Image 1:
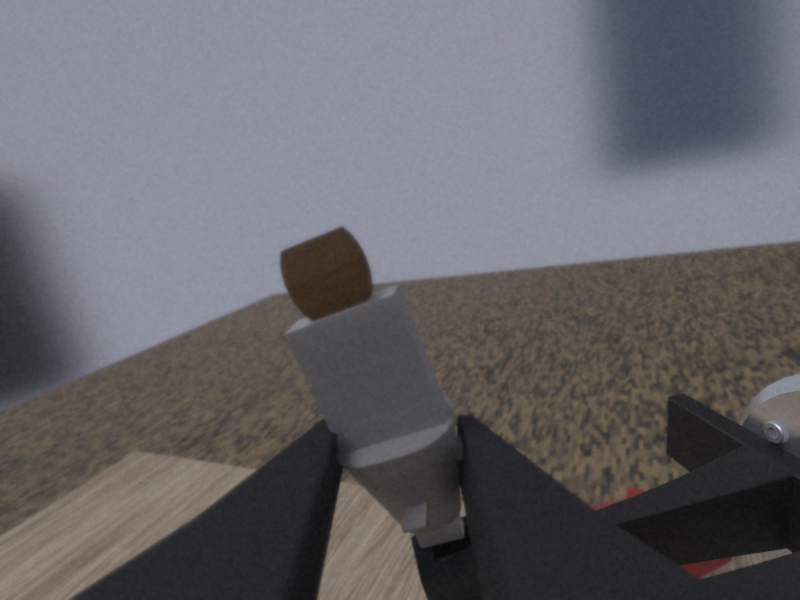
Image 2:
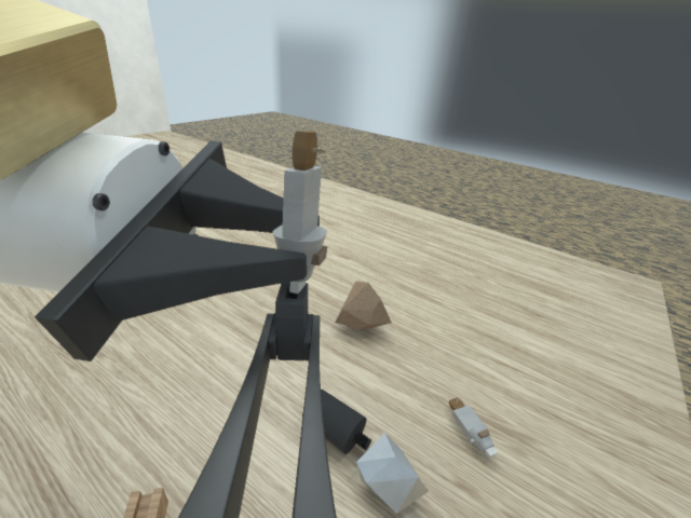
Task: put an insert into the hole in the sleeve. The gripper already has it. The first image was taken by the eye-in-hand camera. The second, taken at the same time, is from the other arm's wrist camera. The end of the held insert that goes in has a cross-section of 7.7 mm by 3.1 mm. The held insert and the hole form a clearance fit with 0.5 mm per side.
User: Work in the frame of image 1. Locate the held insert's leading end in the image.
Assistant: (442, 536)

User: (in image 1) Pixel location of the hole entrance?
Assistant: (456, 541)

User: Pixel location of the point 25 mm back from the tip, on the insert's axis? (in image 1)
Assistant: (387, 411)

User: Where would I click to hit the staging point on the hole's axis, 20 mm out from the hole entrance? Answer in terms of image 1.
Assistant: (422, 440)

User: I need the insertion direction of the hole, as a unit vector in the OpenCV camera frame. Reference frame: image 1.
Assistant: [0.30, 0.92, 0.26]

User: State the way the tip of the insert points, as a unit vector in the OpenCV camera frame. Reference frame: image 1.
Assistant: [0.37, 0.90, 0.22]

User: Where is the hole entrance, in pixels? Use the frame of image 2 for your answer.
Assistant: (292, 292)

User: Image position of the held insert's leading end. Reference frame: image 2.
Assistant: (297, 288)

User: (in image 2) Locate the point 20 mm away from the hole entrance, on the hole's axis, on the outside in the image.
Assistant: (291, 241)

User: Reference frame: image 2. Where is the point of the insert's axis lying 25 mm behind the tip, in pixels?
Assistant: (301, 222)

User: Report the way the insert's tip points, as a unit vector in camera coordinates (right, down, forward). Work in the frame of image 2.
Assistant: [-0.10, 0.92, 0.38]

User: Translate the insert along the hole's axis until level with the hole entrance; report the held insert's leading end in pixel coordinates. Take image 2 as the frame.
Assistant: (297, 289)

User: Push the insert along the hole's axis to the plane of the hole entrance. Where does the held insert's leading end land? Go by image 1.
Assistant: (443, 538)

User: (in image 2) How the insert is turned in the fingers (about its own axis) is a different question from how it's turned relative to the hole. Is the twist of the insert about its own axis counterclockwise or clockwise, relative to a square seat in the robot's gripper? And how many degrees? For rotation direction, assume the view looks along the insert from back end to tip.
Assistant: clockwise, 6°

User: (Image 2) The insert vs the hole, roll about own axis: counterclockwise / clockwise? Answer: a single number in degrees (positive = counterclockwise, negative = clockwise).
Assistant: -14

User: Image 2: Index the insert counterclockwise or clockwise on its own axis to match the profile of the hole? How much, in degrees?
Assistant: counterclockwise, 14°

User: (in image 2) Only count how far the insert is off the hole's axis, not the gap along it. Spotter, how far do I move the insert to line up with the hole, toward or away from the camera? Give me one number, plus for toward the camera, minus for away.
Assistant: +2 mm

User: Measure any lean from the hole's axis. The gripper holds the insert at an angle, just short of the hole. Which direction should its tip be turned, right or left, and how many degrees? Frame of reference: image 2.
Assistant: Right, 3 degrees

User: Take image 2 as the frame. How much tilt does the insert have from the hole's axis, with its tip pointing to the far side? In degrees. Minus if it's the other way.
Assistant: -4

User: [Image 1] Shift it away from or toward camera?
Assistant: Toward
